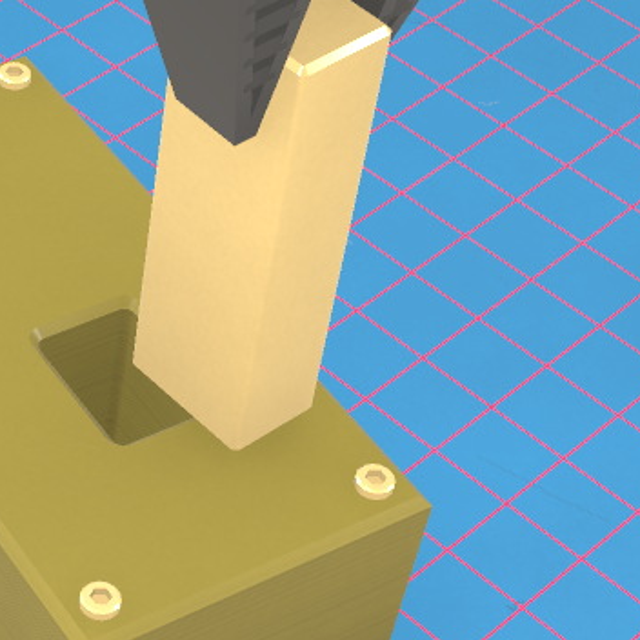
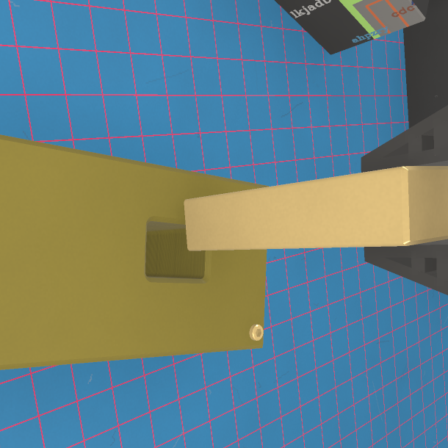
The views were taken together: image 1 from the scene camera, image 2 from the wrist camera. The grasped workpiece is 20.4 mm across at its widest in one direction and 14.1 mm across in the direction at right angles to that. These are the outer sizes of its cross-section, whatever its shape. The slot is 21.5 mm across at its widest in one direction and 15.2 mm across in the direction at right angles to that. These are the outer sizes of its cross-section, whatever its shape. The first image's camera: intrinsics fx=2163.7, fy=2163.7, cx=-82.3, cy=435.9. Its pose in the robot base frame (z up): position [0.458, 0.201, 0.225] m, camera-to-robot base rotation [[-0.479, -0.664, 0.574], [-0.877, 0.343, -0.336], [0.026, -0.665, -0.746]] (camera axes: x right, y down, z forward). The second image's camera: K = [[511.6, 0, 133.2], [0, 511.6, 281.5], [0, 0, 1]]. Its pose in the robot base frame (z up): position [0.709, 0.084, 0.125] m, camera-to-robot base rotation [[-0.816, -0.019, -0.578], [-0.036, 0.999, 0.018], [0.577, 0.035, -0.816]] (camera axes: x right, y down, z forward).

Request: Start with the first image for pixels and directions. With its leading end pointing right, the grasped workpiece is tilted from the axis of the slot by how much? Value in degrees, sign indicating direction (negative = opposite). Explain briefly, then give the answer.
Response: Leading end at [220, 387]
30 mm back along its center line: [249, 214]
If it were straight, that would be at [252, 217]
The difference has a component of 3.8 px left
At about 8.33 px/mm, that's 3.8 / 8.33 = 0.5 mm
Its back end leans asin(0.5 / 30) = 1° that way, so its leading end points right
So: 1
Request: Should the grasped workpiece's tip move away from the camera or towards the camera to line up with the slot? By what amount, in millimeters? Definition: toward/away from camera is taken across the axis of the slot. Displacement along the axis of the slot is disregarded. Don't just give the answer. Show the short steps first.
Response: The first image: leading end at [220, 387], slot at [124, 368]
The second image: leading end at [211, 223], slot at [179, 251]
Let g be the gap along the axis, d the offset away from the first image's camera, and s the offset to the right in the first image
s ≈ 12.9 mm
In the first image it looks -0.7 mm out along the axis: 0.69 g + 0.72 d - 0.02 s = -0.7
In the second image it looks 9.1 mm out along the axis: 0.65 g - 0.55 d + 0.53 s = 9.1
Solving: g = 1.6 mm, d = -2.2 mm
So: Away, 2.2 mm
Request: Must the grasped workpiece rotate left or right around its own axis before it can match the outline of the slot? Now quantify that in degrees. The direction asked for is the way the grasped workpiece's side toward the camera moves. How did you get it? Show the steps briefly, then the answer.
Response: Across its leading end, its midline runs from [172, 346] to [270, 429]
Matched to the slot, that would run from [181, 342] to [261, 433]
So it's rolled about 8° right
So: Left, 8 degrees
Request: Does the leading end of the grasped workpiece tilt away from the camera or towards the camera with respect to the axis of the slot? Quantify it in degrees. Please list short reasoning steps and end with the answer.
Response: Leading end at [220, 387]
30 mm back along its center line: [249, 214]
If it were straight, that would be at [252, 217]
The difference has a component of 2.8 px away from the camera
At about 5.52 px/mm, that's 2.8 / 5.52 = 0.5 mm
Its back end leans asin(0.5 / 30) = 1° that way, so its leading end points towards the camera
So: Towards, 1 degree
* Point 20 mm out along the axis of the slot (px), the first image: [140, 259]
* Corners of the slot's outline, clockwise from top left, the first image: [34, 335], [129, 299], [217, 402], [119, 441]
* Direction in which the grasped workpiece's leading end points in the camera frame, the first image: [-0.01, 0.68, 0.73]
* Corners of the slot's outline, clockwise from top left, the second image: [149, 220], [209, 226], [207, 279], [147, 277]
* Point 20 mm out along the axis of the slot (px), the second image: [233, 250]
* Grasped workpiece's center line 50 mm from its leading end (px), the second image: [379, 208]
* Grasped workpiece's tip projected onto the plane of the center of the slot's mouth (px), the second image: [207, 223]
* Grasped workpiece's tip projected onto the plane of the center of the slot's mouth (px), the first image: [219, 395]
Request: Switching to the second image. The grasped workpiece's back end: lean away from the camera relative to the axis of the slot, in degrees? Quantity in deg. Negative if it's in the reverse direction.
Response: -1
